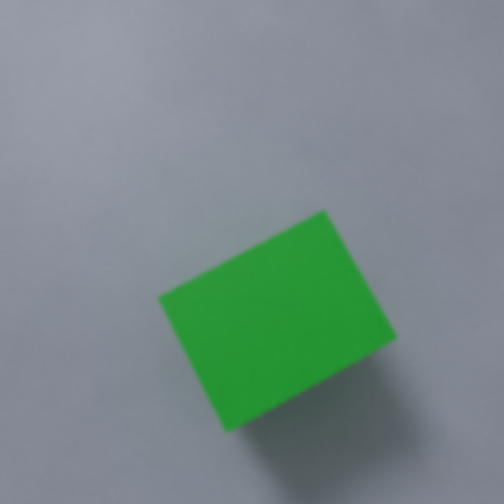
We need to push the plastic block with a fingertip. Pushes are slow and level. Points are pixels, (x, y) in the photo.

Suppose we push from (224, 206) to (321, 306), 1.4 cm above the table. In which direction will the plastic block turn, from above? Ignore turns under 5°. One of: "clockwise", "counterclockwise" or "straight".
clockwise
